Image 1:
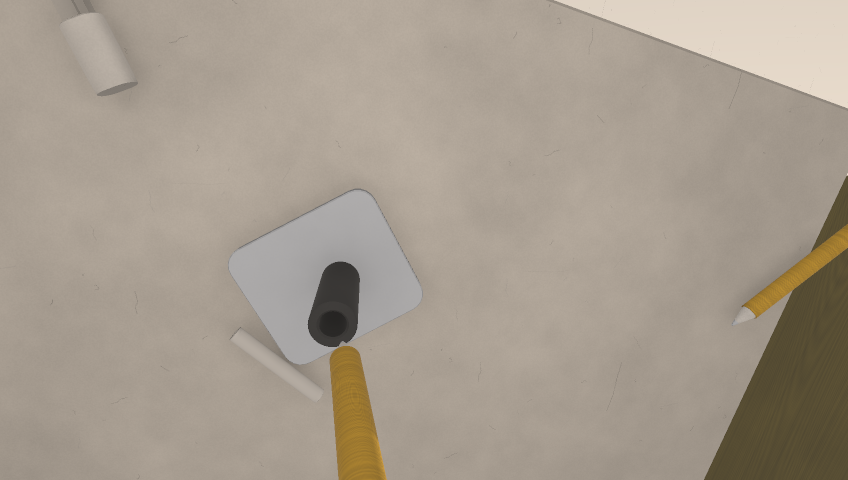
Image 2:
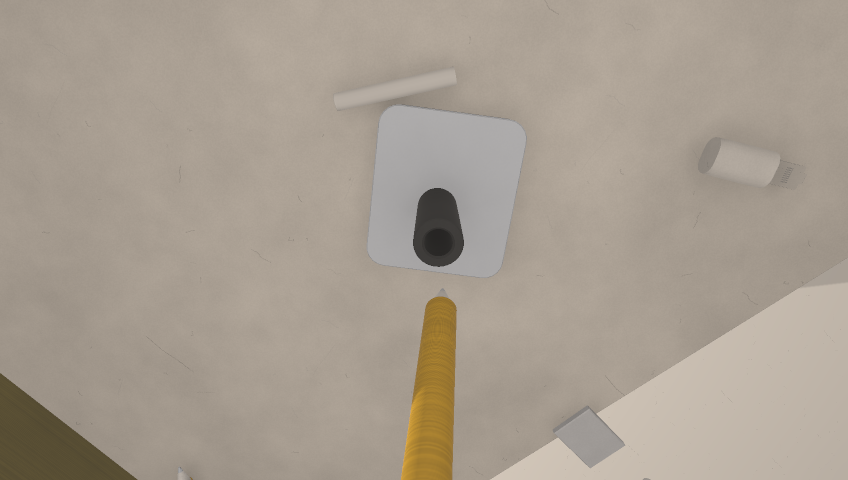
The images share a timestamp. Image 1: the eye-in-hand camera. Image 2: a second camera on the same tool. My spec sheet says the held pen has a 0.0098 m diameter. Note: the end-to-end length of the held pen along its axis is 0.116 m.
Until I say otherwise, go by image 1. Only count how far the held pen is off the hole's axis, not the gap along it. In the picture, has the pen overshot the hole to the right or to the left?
It has overshot to the right.
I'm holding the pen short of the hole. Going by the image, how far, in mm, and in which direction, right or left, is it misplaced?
4.5 mm, right
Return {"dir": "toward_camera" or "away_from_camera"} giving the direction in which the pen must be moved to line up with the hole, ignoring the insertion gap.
{"dir": "away_from_camera"}
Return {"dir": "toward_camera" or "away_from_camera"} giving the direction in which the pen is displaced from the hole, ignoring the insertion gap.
{"dir": "toward_camera"}
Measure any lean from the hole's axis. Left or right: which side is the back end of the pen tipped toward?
Right
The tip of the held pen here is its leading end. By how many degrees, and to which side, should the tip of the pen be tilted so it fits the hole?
6° to the right
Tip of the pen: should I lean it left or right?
Right.
